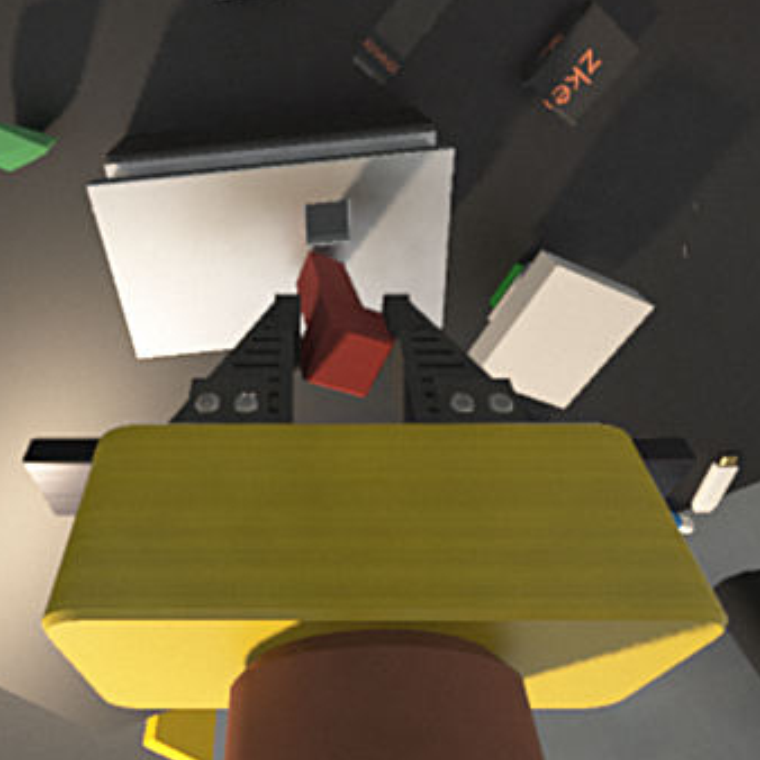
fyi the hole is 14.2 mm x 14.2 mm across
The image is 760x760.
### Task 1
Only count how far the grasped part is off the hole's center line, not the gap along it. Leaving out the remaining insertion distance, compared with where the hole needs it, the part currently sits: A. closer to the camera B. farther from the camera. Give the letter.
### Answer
B

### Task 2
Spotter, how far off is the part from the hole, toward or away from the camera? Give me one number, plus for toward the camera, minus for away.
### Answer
-15 mm

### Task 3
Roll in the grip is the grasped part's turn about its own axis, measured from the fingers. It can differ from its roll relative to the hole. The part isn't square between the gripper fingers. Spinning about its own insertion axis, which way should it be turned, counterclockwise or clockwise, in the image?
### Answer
counterclockwise

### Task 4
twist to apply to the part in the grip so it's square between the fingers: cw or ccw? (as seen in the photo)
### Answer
ccw

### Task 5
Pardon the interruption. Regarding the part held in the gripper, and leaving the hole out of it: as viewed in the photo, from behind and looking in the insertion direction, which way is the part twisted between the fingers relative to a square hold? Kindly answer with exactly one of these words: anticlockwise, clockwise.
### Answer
clockwise

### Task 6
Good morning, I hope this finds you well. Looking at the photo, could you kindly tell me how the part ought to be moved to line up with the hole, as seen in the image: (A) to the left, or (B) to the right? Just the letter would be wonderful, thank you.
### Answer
B

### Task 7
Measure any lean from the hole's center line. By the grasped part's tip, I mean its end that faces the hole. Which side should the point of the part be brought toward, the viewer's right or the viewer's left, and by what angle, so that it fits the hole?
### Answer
The viewer's right, 3.6°

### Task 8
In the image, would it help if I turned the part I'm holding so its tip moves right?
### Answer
Yes

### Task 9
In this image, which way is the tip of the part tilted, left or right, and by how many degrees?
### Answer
Left, 3.6 degrees

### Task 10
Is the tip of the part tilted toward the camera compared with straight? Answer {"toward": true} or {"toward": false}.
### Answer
{"toward": false}

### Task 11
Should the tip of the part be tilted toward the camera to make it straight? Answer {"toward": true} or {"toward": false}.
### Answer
{"toward": true}

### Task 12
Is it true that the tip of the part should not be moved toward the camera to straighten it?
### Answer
No

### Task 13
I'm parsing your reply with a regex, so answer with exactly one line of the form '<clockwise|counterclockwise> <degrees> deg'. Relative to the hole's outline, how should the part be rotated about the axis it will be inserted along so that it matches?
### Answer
counterclockwise 26.9 deg

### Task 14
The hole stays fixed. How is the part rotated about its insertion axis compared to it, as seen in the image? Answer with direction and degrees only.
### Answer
clockwise 26.9 degrees

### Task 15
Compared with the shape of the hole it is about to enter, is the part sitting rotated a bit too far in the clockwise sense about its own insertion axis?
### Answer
Yes
